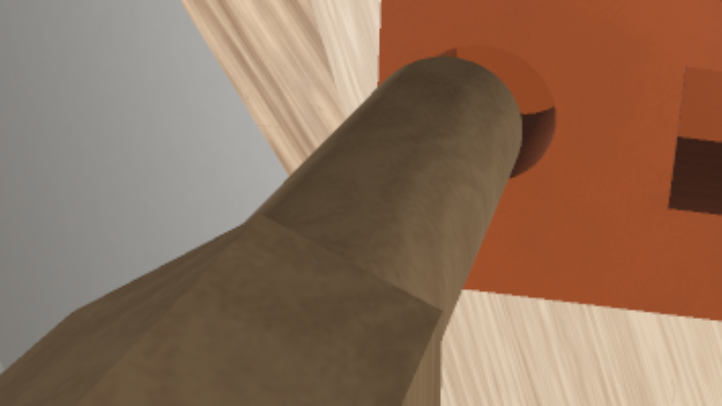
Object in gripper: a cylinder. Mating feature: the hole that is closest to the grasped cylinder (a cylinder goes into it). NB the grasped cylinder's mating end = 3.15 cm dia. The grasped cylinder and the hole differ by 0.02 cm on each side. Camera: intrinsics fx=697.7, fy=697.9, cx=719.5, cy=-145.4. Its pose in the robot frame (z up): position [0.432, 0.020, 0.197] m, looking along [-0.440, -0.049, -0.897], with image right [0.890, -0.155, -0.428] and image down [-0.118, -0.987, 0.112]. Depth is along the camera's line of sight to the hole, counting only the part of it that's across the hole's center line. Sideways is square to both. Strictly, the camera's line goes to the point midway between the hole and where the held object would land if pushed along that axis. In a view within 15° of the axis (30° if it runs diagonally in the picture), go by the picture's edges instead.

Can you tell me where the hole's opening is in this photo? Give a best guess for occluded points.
(481, 114)

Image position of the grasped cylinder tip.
(446, 127)

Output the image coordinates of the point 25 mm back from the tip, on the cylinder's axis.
(400, 196)

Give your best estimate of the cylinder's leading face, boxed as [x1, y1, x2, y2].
[378, 62, 514, 190]

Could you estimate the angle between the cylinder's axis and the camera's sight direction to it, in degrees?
30.2

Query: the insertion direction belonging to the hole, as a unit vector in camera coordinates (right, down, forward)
[0.02, -0.18, 0.98]

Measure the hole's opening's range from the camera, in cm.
16.7 cm

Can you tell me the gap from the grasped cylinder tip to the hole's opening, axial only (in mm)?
5.4

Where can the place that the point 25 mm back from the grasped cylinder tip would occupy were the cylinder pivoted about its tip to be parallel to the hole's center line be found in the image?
(387, 209)

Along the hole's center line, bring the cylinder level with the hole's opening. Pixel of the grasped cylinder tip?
(456, 112)

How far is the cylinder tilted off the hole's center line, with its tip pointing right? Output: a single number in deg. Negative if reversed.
-1.3

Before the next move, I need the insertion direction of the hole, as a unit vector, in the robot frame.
[-0.39, 0.13, -0.91]

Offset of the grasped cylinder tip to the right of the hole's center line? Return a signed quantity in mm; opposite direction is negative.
-4.6

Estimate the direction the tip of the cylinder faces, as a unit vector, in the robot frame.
[-0.49, 0.05, -0.87]

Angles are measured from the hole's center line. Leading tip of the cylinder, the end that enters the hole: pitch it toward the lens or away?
Toward the lens

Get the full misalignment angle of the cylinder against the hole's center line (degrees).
7.5
